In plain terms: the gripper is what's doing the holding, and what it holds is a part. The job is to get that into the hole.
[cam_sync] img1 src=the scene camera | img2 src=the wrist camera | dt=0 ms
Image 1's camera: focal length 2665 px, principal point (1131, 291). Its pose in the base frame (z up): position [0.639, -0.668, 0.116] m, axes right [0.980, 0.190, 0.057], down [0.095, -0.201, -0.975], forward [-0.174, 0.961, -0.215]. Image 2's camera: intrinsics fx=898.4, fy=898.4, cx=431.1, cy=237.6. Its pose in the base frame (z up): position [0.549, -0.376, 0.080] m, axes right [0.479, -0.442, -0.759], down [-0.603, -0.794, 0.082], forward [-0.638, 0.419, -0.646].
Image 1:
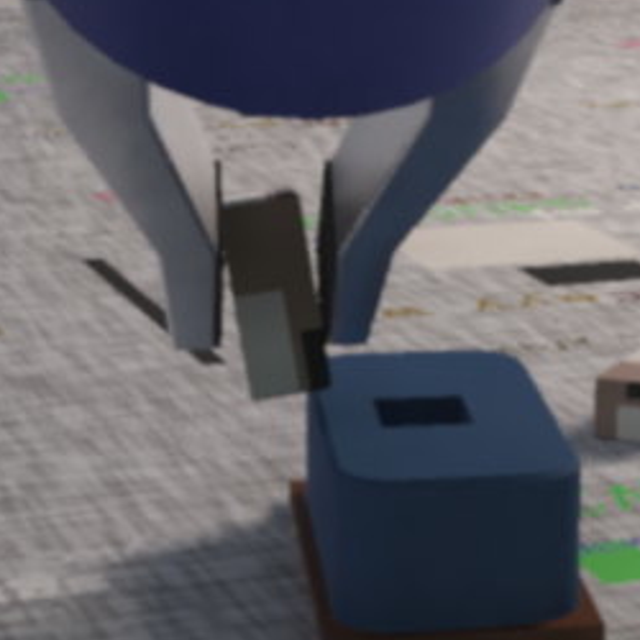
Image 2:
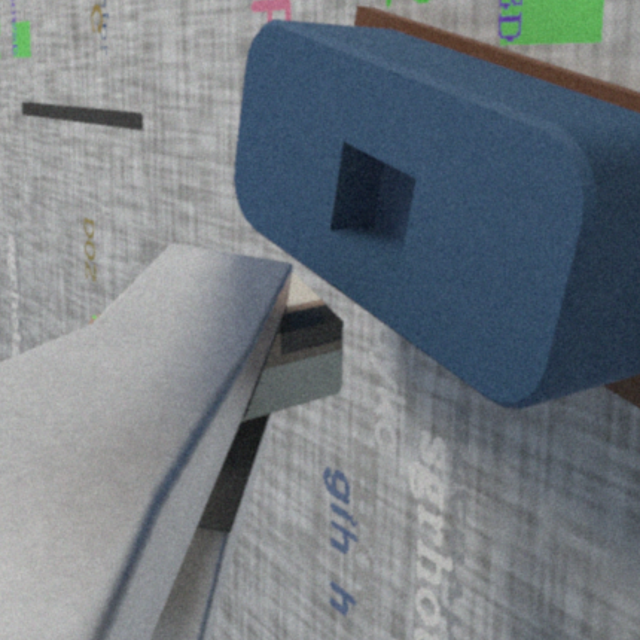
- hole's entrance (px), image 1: (422, 411)
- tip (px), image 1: (290, 388)
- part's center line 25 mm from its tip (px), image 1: (259, 216)
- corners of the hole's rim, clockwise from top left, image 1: (371, 398), (461, 395), (474, 423), (381, 427)
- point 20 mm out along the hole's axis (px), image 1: (422, 276)
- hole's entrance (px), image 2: (370, 206)
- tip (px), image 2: (321, 330)
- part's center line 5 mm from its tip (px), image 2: (286, 339)
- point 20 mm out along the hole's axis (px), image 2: (230, 216)
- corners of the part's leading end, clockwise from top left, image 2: (301, 278), (343, 320), (342, 385), (301, 340)
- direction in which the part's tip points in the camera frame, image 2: [0.85, -0.17, 0.50]
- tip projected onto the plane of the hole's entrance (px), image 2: (343, 326)
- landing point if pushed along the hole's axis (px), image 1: (290, 413)
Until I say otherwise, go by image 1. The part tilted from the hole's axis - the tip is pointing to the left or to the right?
right
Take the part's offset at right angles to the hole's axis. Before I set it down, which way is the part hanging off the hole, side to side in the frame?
Left
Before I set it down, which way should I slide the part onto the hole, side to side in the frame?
Right
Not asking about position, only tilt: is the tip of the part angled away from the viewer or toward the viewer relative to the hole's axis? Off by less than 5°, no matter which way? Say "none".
toward
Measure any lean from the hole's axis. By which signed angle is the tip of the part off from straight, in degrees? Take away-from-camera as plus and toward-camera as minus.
-6°
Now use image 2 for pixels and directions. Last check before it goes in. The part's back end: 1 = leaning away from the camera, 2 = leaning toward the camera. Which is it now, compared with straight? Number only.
1
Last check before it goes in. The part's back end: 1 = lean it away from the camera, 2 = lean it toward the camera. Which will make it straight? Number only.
2
